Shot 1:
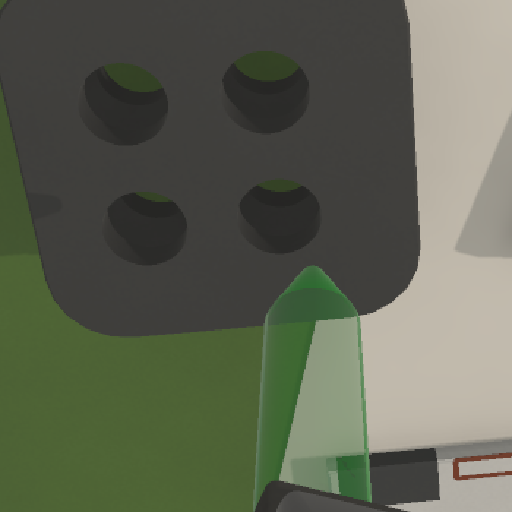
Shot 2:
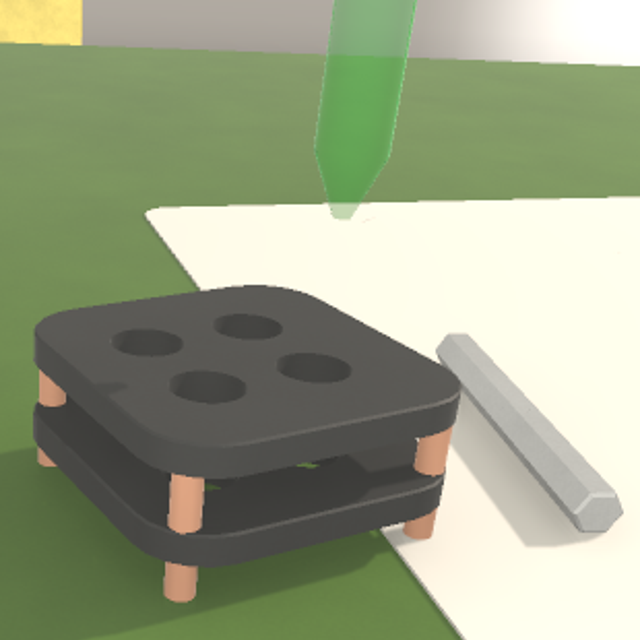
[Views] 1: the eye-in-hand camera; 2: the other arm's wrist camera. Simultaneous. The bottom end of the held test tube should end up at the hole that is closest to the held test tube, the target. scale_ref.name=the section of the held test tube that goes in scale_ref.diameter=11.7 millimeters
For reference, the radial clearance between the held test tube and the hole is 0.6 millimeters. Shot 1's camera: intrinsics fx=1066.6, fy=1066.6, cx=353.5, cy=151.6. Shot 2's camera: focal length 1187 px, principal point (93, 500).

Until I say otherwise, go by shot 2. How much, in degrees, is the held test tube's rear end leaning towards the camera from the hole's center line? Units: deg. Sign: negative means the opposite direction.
4.4

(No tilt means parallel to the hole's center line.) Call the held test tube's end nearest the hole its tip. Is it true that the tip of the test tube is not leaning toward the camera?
Yes

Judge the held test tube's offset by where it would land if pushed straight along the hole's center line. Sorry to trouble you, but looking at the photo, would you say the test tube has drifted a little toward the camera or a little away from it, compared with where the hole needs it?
away

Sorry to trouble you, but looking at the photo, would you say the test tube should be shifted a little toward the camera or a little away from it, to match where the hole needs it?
toward

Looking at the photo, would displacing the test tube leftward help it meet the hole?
Yes

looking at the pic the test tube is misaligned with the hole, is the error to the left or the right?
to the right

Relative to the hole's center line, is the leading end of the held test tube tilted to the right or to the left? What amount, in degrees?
1.4° left

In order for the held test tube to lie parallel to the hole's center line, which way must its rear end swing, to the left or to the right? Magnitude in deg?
1.4° left

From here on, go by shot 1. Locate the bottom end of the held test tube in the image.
(312, 274)

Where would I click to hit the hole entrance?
(279, 217)

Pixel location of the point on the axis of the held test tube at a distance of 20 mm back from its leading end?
(312, 379)

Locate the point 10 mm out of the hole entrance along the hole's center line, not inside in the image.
(278, 250)

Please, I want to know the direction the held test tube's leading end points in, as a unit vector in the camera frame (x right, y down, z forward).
[-0.03, -0.50, 0.87]

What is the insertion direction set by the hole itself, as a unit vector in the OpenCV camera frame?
[-0.06, -0.43, 0.90]

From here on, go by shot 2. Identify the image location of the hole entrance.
(313, 367)

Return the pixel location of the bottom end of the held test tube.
(341, 216)

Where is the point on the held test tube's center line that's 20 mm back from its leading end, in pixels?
(361, 88)

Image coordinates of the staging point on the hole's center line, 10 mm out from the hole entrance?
(320, 310)

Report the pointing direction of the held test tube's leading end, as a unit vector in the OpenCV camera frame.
[-0.03, 0.83, 0.55]

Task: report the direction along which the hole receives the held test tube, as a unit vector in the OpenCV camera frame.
[-0.03, 0.87, 0.49]

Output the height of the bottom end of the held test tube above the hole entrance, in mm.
23.6

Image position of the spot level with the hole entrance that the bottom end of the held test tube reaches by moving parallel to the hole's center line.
(323, 354)

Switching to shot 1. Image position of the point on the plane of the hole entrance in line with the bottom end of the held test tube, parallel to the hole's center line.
(309, 191)
